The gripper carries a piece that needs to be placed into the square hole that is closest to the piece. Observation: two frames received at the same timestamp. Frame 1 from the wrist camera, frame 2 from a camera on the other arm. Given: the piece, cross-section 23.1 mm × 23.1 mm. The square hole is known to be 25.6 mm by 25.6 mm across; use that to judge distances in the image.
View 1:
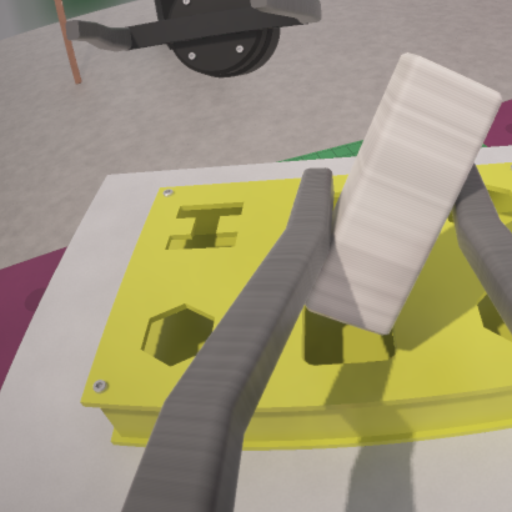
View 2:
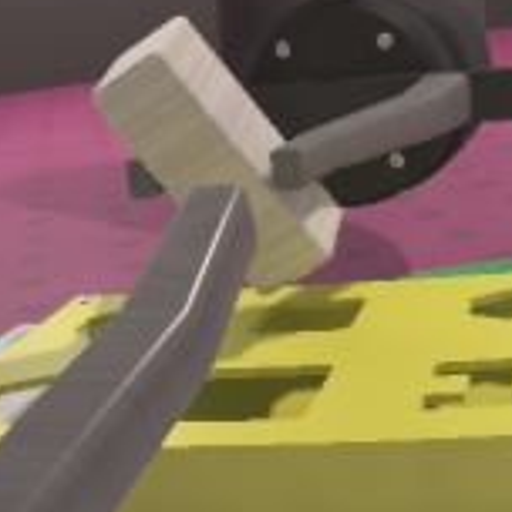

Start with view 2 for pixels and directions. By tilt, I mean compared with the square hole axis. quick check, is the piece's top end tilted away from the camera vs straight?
no

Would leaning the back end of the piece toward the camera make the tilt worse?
Yes

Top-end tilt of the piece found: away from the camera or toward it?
The top end is tilted 10° toward the camera.

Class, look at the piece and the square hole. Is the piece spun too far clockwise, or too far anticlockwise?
clockwise

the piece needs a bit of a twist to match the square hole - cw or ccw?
ccw

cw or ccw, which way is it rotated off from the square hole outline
cw

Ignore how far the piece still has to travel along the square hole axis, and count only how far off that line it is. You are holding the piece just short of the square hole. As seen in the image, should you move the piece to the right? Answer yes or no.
No

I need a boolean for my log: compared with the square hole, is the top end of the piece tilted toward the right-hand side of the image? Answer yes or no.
no

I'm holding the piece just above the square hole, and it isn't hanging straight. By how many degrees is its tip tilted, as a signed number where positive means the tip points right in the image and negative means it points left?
31°

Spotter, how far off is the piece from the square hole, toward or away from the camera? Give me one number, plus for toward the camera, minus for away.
-3.9 mm

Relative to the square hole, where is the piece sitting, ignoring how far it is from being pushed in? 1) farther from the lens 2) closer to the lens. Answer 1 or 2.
1
